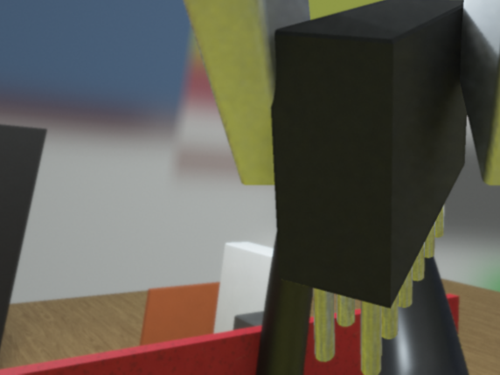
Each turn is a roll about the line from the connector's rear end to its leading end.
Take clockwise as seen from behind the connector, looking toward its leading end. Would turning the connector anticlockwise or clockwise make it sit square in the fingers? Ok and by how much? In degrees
Anticlockwise, 20°
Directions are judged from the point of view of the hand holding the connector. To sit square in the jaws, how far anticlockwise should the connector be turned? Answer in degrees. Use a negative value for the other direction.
20
